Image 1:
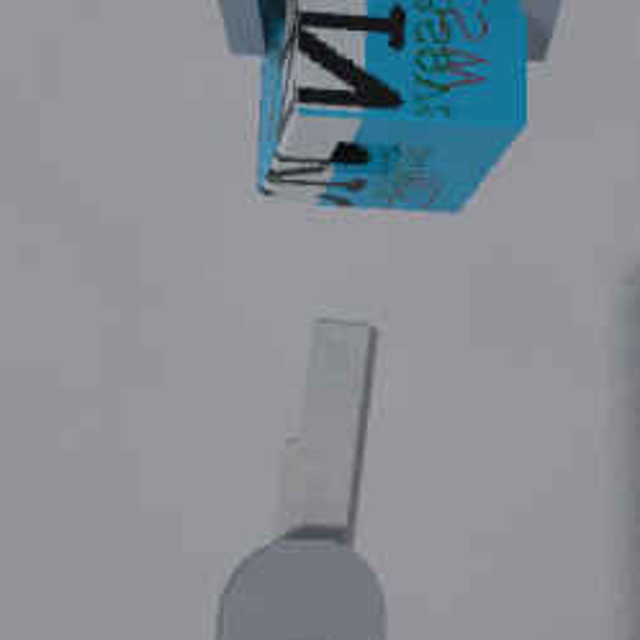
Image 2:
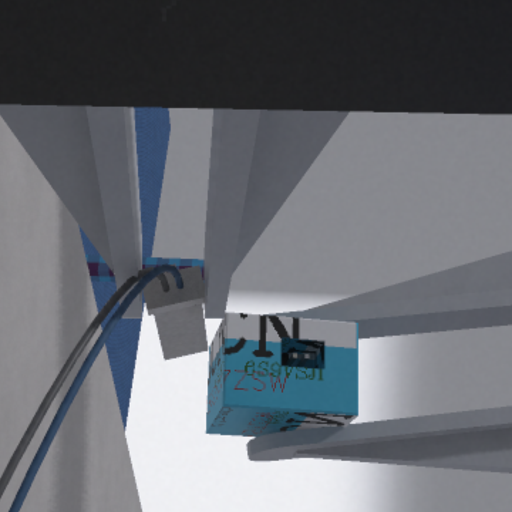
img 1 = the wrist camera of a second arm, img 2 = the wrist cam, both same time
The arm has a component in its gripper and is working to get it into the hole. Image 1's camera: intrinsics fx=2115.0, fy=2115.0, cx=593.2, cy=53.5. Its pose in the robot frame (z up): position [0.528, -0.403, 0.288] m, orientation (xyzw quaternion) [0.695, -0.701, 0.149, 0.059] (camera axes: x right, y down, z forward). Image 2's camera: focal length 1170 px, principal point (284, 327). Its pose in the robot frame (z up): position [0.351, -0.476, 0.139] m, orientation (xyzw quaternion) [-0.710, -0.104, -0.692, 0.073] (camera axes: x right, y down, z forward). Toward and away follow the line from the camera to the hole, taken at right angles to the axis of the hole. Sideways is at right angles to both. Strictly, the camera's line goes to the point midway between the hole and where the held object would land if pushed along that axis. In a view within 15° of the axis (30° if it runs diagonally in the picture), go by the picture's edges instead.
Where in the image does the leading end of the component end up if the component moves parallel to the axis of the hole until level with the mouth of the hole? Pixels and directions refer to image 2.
(178, 356)
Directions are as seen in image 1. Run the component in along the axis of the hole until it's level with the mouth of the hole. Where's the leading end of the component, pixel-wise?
(349, 234)
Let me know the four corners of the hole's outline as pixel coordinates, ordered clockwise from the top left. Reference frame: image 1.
(338, 141), (407, 145), (388, 175), (322, 171)
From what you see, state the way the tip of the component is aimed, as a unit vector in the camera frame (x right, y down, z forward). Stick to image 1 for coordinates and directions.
[0.10, -0.98, 0.19]
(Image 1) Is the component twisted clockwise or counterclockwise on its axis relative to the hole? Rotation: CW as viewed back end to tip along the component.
counterclockwise
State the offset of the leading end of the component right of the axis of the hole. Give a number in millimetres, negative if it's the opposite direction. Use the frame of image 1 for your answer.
-1.0
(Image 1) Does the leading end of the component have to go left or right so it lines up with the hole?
right
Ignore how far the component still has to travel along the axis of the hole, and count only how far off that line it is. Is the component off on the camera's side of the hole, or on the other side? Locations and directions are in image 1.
the other side
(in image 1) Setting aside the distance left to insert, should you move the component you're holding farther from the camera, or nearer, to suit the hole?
Nearer
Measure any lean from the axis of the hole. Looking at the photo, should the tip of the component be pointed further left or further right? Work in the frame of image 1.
It should be pointed further left.
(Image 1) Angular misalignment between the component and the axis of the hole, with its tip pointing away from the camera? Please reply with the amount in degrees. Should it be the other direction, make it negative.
-10.0
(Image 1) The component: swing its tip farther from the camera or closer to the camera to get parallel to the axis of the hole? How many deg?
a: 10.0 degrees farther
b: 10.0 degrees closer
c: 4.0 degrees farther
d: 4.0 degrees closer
a
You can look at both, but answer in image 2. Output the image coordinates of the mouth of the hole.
(303, 353)
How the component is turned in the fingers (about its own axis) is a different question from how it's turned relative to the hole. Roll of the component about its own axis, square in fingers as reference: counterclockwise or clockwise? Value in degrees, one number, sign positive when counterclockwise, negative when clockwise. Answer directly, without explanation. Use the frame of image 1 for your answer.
12.1
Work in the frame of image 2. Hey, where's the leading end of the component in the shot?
(183, 343)
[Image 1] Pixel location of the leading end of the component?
(347, 323)
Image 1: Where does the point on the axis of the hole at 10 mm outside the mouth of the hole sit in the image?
(361, 293)
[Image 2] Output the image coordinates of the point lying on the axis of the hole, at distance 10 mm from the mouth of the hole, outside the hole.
(316, 335)
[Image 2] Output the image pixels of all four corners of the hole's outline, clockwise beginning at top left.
(281, 337), (325, 340), (324, 369), (280, 366)
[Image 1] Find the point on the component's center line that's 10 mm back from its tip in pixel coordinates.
(331, 448)
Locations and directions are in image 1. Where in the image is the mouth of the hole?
(364, 159)
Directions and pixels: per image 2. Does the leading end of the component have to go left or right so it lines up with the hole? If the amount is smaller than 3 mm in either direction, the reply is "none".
right
